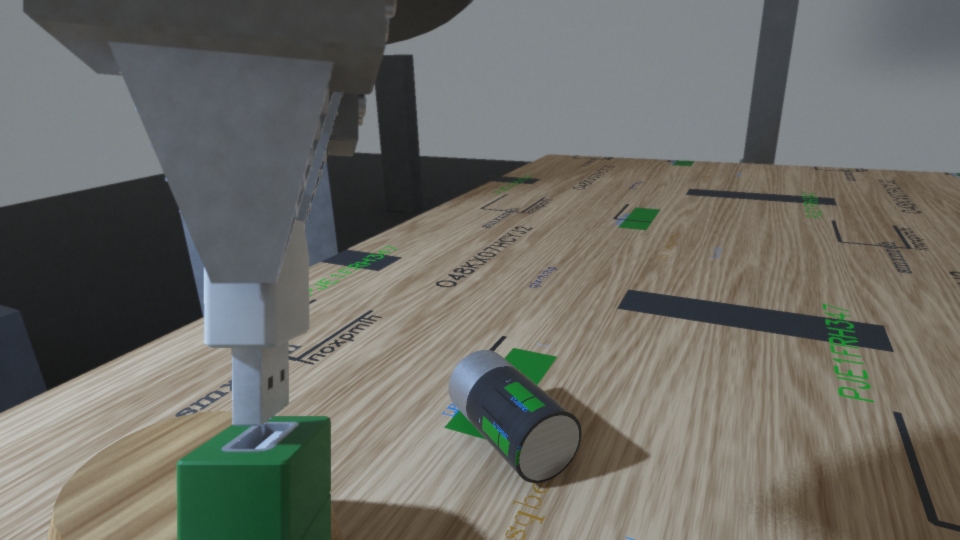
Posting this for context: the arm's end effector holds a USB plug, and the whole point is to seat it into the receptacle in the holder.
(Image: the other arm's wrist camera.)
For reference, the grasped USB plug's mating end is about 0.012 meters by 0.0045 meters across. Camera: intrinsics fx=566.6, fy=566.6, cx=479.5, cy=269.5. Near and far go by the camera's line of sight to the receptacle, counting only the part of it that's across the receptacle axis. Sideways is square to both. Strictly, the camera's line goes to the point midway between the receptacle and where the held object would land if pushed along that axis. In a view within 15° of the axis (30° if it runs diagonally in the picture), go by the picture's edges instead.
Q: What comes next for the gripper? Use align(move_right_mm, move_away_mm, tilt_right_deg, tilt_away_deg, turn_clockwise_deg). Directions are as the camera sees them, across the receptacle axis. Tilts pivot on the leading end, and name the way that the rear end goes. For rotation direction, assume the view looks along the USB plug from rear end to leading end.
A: align(0.0, 0.0, 0, 1, 0)
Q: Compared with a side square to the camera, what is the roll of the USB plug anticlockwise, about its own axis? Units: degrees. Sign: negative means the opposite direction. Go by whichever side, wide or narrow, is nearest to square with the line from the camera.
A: -21.1
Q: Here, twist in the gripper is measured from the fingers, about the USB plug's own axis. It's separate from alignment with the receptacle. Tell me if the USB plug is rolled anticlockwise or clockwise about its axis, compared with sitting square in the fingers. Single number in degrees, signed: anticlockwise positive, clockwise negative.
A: -15.5
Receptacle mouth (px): (262, 435)
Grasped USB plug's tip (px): (262, 414)
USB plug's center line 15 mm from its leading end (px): (261, 320)
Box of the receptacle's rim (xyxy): [228, 424, 293, 449]
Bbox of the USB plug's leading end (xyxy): [231, 404, 289, 426]
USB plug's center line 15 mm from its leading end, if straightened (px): (262, 319)
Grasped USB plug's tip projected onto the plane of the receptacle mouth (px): (262, 435)
